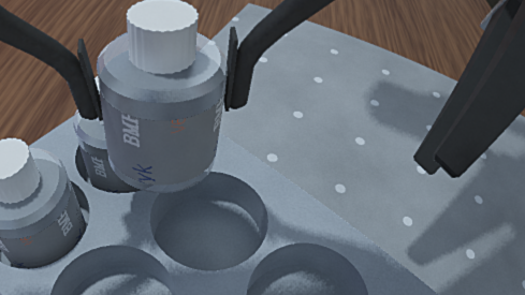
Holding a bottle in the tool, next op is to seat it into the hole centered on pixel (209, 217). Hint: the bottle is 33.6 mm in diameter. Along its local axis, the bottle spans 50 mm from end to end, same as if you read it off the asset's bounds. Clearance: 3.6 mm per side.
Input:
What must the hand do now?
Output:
Tilt the bottle's back end 3.9° to the left, pivoting on its bottom. Shift the bottle 15.0 mm to the right and 9.3 mm toward the viewer. Then push it straight in.
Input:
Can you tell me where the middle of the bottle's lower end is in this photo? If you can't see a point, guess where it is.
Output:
(161, 154)
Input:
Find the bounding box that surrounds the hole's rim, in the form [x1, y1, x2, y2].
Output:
[150, 171, 268, 270]
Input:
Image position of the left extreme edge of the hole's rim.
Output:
(150, 218)
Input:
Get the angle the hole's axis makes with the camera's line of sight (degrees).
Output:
33.4°
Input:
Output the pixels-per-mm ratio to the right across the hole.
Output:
2.9
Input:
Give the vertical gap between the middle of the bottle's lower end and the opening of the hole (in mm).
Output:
22.4 mm
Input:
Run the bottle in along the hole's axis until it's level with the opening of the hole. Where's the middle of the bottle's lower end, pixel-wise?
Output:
(165, 196)
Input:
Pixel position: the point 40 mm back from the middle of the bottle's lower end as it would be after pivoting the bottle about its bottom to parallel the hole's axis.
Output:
(151, 48)
